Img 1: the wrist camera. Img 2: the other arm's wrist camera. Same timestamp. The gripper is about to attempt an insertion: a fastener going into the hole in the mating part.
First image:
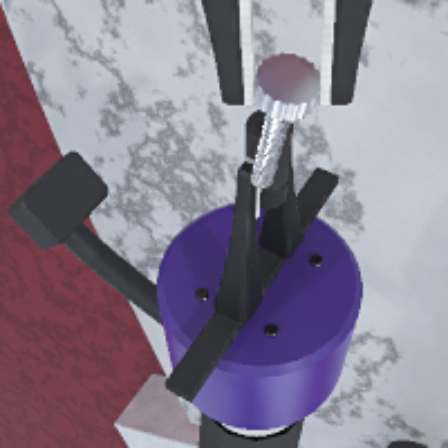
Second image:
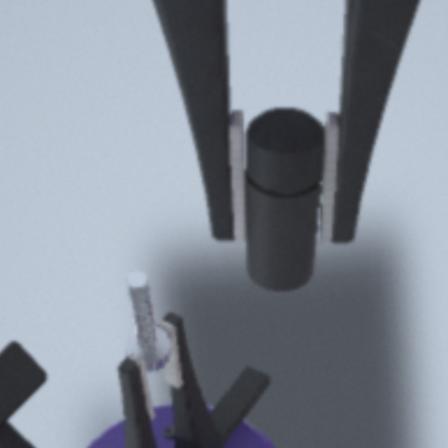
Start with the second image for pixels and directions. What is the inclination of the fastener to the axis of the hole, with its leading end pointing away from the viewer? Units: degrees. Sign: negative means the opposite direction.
-10

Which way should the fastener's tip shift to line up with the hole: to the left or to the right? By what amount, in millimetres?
29.4 mm right

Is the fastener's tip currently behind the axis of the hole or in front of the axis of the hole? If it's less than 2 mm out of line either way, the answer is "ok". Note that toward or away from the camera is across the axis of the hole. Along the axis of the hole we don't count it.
behind

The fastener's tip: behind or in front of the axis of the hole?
behind
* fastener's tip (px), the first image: [261, 178]
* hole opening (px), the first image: [268, 124]
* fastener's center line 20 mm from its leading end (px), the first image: [276, 126]
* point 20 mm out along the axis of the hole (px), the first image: [270, 70]
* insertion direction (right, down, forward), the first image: [-0.05, 0.62, 0.78]
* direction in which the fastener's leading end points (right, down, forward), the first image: [-0.18, 0.51, 0.84]
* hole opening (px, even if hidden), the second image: [280, 268]
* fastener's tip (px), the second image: [137, 279]
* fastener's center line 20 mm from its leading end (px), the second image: [144, 324]
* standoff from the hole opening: 20.7 mm
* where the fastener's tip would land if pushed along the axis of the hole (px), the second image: [126, 209]
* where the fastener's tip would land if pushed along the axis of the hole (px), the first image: [260, 232]

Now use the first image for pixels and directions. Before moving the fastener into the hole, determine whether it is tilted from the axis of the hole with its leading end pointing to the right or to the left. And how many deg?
7° left

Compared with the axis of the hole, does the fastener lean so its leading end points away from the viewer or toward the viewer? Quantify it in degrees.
7° away

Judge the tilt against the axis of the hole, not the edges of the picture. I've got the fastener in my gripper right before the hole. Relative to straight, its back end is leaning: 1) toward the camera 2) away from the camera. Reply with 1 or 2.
1
